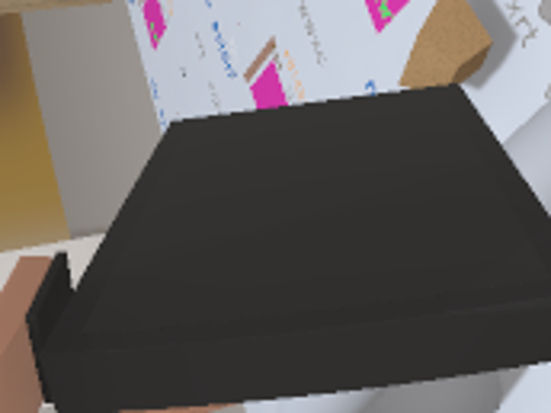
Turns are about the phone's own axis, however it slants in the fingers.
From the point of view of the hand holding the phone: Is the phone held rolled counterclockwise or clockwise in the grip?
Counterclockwise
